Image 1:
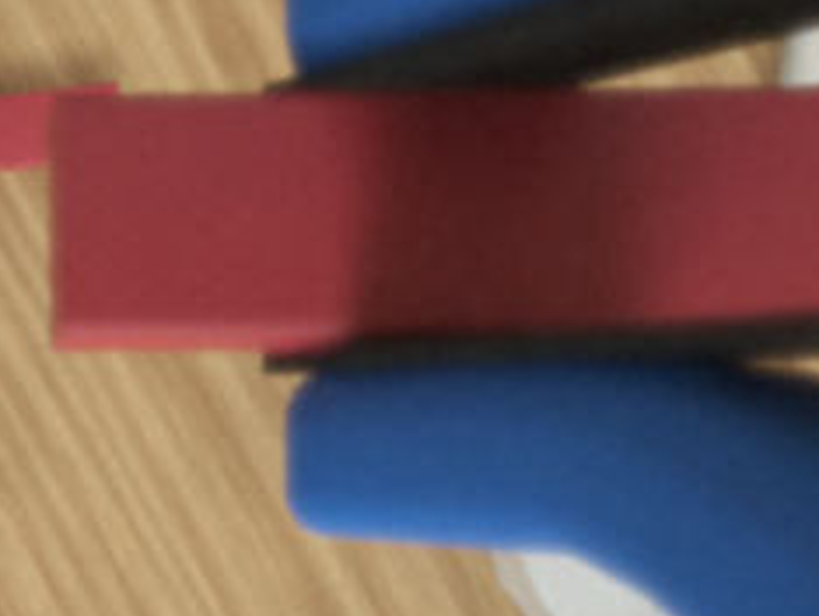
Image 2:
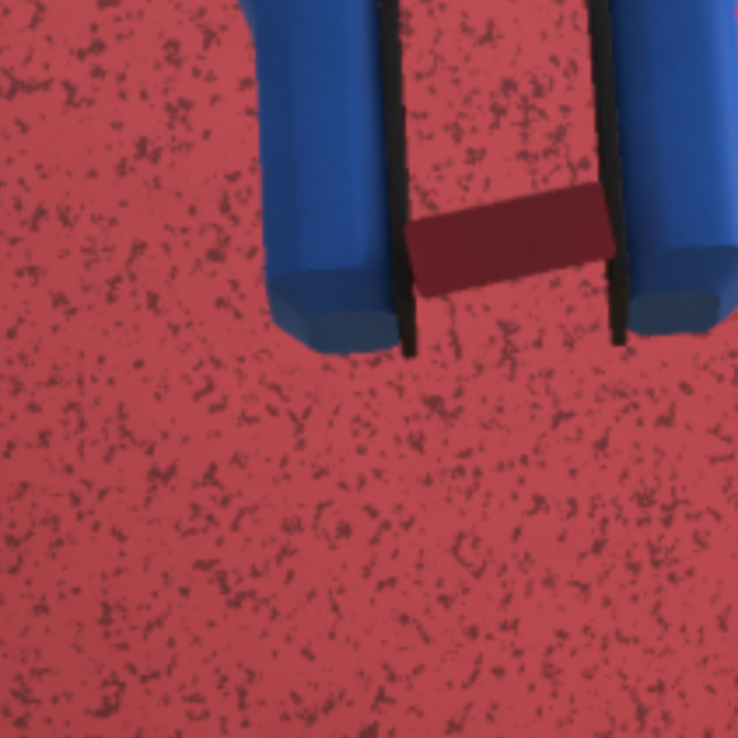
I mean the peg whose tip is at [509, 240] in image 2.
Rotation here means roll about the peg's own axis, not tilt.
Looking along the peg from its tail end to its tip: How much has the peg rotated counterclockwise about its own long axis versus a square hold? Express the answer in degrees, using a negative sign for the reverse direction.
-9
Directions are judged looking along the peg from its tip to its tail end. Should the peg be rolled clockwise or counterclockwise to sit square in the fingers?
clockwise
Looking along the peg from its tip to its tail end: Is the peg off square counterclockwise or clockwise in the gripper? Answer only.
counterclockwise
